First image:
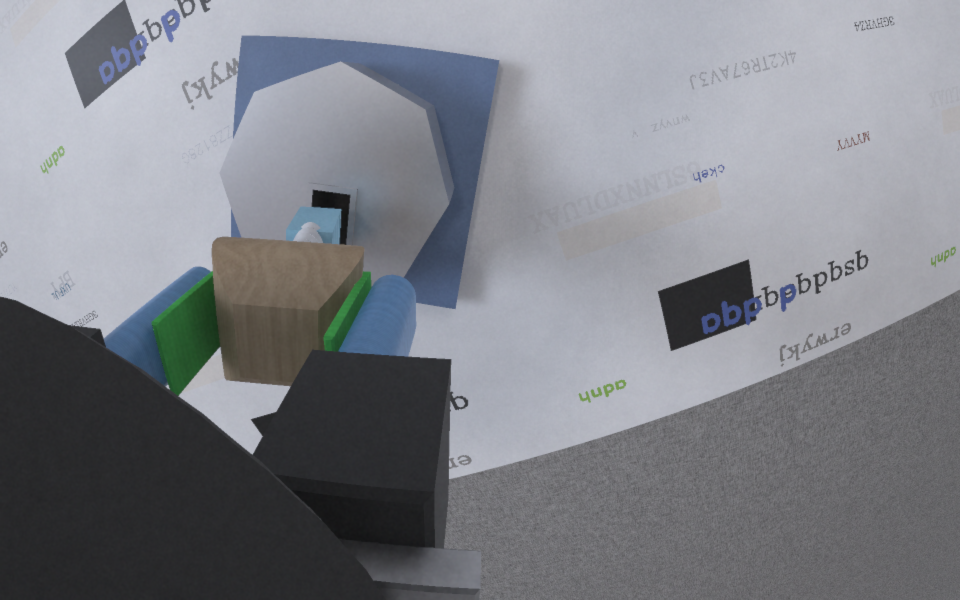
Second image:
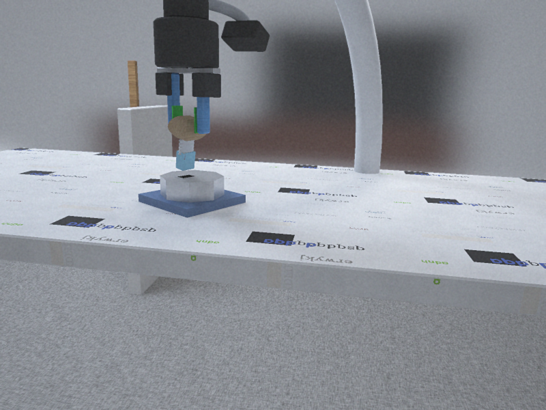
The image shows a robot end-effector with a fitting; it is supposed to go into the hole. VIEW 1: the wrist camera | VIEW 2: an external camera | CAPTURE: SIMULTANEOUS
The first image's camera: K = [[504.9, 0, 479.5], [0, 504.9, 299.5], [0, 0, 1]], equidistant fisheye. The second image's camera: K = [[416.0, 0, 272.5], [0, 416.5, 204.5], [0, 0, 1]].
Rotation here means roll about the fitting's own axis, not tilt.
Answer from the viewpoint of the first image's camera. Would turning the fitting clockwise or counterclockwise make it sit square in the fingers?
Counterclockwise

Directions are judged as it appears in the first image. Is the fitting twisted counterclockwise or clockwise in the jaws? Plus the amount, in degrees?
6 degrees clockwise

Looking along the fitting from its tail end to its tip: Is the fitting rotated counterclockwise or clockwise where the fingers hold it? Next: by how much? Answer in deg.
6 degrees clockwise
